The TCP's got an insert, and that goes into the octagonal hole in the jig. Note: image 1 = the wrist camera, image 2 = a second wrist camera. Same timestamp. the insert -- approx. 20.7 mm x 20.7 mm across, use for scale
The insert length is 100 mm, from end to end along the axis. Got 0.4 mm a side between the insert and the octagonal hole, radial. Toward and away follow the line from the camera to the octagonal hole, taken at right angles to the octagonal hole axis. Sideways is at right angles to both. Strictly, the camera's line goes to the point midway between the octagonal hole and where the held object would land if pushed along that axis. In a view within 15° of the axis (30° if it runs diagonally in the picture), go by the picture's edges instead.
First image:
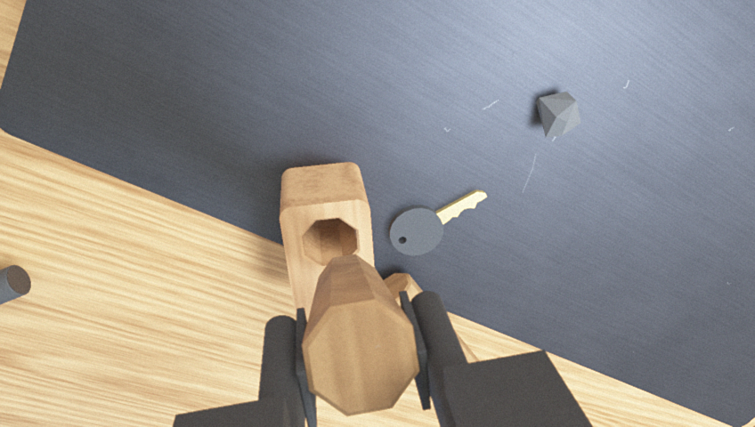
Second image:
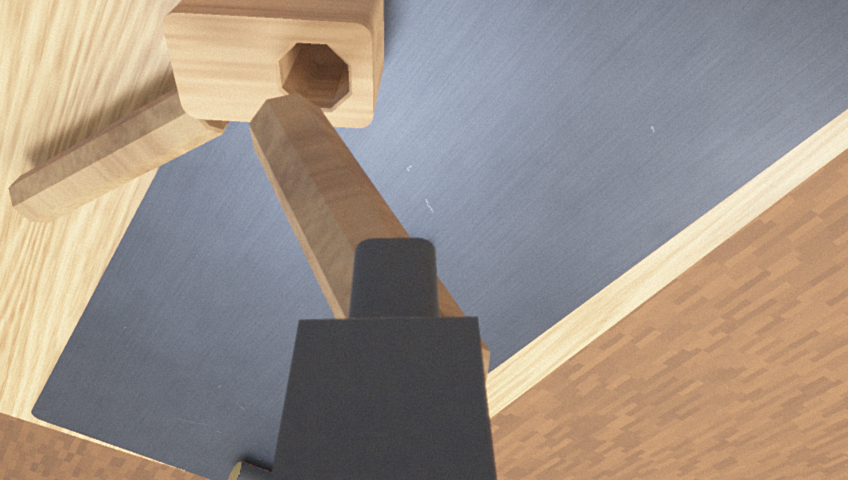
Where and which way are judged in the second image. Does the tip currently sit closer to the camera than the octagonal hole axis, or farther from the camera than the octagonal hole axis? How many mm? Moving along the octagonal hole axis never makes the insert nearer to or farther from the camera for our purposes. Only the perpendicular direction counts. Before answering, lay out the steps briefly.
The second image: tip at (286, 126), octagonal hole at (314, 78)
The first image: tip at (348, 283), octagonal hole at (330, 243)
Let g be the gap along the axis, d the offset away from the second image's camera, and s the offset to the right in the second image
s ≈ -2.1 mm
In the second image it looks 15.9 mm out along the axis: 0.48 g + 0.88 d + 0.01 s = 15.9
In the first image it looks 5.0 mm across the axis (right is positive): 0.91 d + 0.41 s = 5.0
Solving: g = 21.4 mm, d = 6.4 mm
=> farther, 6.4 mm
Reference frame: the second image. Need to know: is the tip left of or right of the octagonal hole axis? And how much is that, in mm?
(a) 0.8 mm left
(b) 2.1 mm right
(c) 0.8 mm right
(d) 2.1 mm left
d
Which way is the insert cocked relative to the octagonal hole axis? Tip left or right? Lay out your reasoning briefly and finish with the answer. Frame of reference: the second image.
Tip at (286, 126)
50 mm back along its center line: (345, 227)
If it were straight, that would be at (239, 239)
The difference has a component of 92.9 px right
At about 4.43 px/mm, that's 92.9 / 4.43 = 21.0 mm
Its tail end leans asin(21.0 / 50) = 25° that way, so its tip points left
=> left
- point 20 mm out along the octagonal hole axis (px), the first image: (333, 272)
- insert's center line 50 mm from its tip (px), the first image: (352, 308)
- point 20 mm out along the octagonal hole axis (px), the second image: (301, 109)
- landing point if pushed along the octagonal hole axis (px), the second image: (300, 91)
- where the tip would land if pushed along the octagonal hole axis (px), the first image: (343, 251)
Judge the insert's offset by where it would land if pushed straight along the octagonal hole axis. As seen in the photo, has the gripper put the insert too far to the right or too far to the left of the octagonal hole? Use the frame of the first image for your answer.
It has put it too far to the right.
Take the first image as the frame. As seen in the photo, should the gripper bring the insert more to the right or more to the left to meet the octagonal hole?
It should bring it more to the left.
